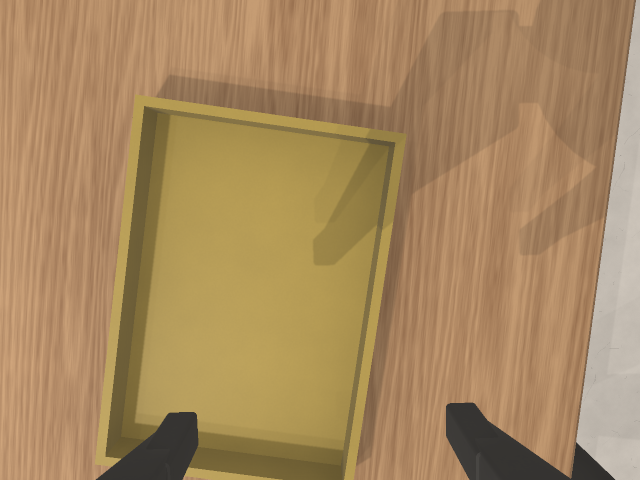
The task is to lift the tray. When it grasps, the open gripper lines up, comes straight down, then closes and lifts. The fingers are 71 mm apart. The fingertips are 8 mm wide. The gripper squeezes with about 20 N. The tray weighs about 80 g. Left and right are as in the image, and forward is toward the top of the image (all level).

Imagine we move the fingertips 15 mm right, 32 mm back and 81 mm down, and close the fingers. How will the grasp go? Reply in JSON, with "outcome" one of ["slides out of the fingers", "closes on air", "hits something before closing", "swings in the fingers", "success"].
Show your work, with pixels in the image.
Open fingertips: (272, 418) and (432, 413)
Their height above the table: 11 mm
Way in: clear.
The fingers overlap it by 11 mm from their tips.
Width at the pads: 5 mm
Once gripped, the pads press on it head-on.
Weight: about 80 g
Center of mass: (251, 296), 70 mm horizontally from the middle of where it's gripped
The pads can hold that.
Answer: {"outcome": "success"}

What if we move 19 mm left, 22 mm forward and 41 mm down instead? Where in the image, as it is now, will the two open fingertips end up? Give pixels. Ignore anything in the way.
(168, 319) and (366, 312)

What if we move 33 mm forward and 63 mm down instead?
(230, 279) and (409, 274)

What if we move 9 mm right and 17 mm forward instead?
(228, 370) and (478, 362)
